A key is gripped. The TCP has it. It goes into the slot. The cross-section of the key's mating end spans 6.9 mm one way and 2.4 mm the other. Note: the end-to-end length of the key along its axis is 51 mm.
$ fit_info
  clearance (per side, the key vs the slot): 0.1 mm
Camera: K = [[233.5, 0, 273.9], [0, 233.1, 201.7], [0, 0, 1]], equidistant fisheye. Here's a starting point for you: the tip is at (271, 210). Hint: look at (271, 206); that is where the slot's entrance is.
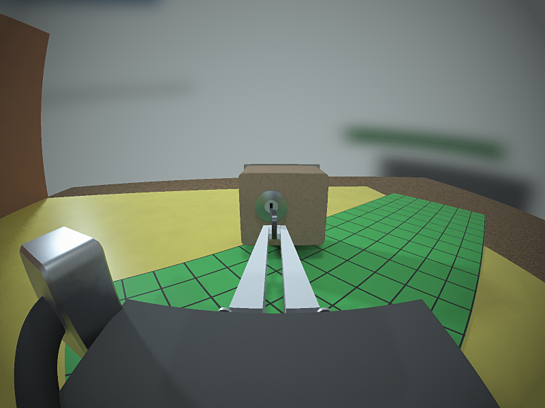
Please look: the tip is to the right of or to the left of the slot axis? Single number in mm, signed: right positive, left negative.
0.2
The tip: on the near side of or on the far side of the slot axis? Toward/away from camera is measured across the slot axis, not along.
far side
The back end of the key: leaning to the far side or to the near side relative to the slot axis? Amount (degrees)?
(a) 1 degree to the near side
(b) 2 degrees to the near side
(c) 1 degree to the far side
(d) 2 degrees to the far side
b
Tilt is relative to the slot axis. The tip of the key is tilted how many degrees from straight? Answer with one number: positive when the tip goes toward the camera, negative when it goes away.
-2°
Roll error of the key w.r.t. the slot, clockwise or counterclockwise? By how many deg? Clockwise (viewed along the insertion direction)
Hard to tell from this view: somewhere between 13 degrees clockwise and 21 degrees counterclockwise. A closer look or another angle would help.
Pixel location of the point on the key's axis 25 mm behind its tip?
(272, 218)
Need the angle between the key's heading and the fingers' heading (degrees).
4
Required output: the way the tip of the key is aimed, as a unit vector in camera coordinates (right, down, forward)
[-0.06, -0.23, 0.97]
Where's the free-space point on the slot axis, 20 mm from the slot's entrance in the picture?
(270, 213)
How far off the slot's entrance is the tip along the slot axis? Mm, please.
Hard to tell from this far: about 0 to 7 mm. A closer look would settle it.
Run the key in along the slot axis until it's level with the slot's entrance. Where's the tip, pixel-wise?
(271, 210)
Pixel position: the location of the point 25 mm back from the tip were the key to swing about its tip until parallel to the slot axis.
(270, 219)
